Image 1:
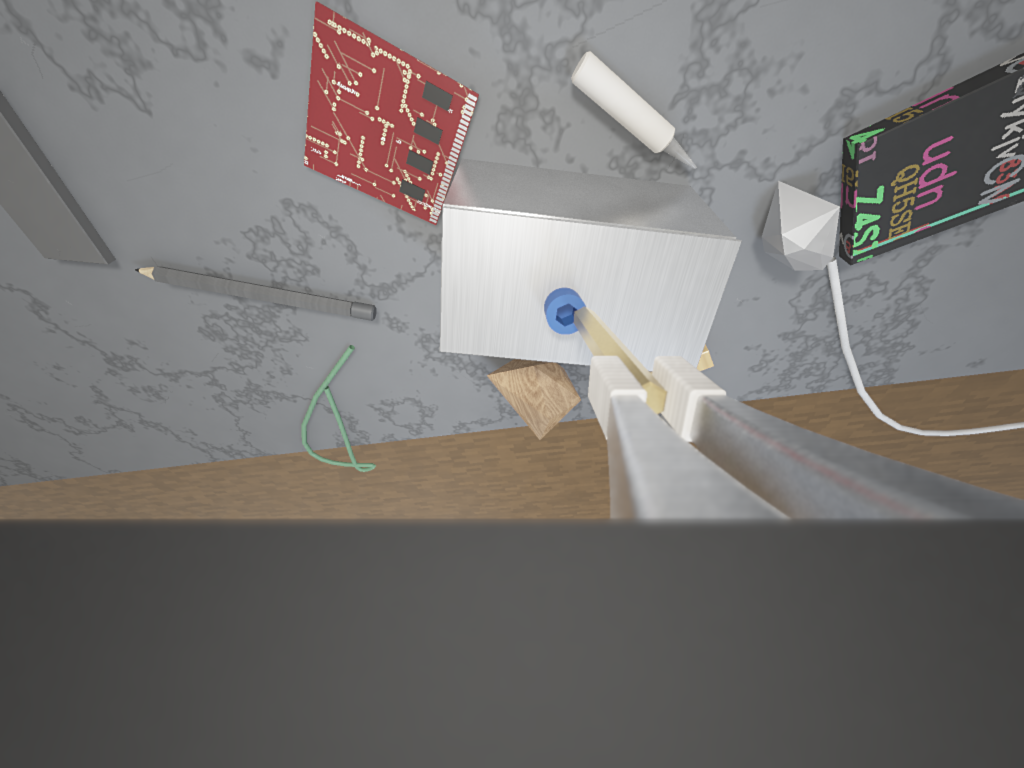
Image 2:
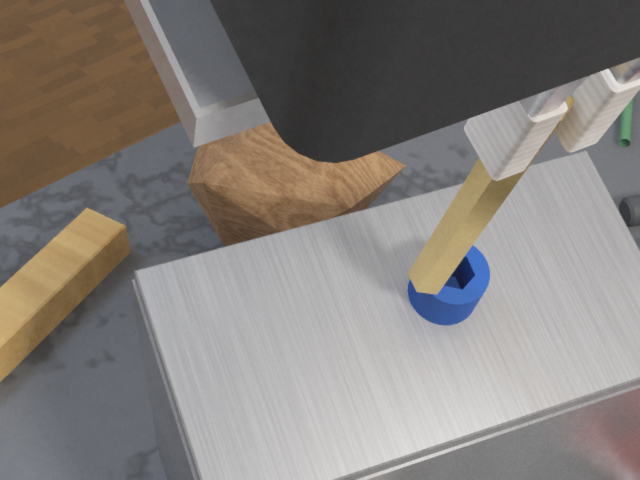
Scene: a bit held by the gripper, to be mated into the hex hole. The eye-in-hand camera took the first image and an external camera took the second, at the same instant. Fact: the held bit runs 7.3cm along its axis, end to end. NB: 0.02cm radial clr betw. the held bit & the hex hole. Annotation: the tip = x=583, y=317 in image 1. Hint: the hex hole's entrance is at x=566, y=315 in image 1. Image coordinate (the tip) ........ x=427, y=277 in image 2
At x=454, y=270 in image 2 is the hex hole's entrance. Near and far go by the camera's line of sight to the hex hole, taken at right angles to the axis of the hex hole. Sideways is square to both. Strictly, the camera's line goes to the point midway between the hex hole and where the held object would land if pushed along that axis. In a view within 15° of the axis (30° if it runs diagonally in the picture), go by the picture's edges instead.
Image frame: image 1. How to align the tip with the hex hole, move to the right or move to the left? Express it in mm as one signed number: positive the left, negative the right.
+5.1
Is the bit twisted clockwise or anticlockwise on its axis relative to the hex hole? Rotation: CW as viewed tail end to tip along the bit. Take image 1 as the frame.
Anticlockwise
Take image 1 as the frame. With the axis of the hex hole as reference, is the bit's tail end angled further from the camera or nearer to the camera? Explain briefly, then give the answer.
Tip at x=583, y=317
50 mm back along its center line: x=617, y=362
If it were straight, that would be at x=617, y=375
The difference has a component of 10.7 px nearer to the camera
At about 3.44 px/mm, that's 10.7 / 3.44 = 3.1 mm
Its tail end leans asin(3.1 / 50) = 4° that way, so its tip points further from the camera
Answer: Nearer
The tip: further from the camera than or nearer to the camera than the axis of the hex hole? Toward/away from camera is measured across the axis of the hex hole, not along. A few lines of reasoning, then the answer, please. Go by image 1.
Image 1: tip at x=583, y=317, hex hole at x=566, y=315
Image 2: tip at x=427, y=277, hex hole at x=454, y=270
Let g be the gap along the axis, d the offset away from image 1's camera, and s the offset to the right in image 1
s ≈ 5.1 mm
In image 1 it looks 3.4 mm out along the axis: 0.32 g + 0.95 d - 0.05 s = 3.4
In image 2 it looks -3.9 mm out along the axis: 0.49 g + 0.09 d - 0.87 s = -3.9
Solving: g = 0.4 mm, d = 3.7 mm
Answer: Further
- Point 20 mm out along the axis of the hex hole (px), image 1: x=574, y=333
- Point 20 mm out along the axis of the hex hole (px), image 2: x=477, y=226
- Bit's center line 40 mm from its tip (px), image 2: x=482, y=193
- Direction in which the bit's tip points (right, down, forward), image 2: [-0.15, 0.40, 0.90]
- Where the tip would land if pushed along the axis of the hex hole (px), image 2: x=426, y=278
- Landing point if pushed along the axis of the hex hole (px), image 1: x=583, y=316
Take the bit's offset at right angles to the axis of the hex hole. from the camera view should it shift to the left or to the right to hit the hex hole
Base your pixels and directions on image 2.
to the right
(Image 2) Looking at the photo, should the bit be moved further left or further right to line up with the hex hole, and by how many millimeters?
Further right, 4.4 mm
